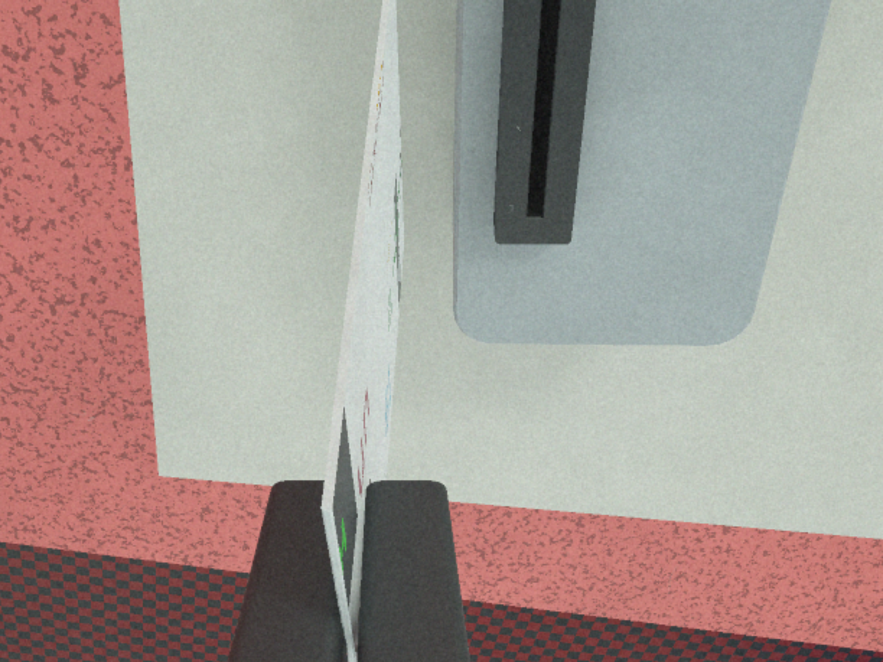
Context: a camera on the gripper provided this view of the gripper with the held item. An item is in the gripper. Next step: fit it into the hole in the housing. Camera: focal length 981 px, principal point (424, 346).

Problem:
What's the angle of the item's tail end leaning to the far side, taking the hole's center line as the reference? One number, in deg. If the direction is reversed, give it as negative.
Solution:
13
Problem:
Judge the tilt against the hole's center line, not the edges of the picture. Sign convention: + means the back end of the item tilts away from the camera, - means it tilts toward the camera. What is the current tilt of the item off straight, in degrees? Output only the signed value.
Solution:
+13
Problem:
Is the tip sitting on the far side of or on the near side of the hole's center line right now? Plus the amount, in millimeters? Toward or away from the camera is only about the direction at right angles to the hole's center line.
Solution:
far side, 1.0 mm
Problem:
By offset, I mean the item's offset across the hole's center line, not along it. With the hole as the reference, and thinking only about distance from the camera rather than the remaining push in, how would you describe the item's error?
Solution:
Further from the camera than the target
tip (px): (397, 117)
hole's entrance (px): (545, 69)
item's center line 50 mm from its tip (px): (374, 366)
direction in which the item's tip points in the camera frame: [0.04, -0.77, 0.63]
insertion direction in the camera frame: [0.02, -0.61, 0.80]
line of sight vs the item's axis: 38°
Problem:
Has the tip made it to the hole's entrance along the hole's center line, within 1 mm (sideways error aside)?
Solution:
no
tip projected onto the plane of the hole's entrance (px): (400, 86)
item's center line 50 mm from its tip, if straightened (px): (379, 297)
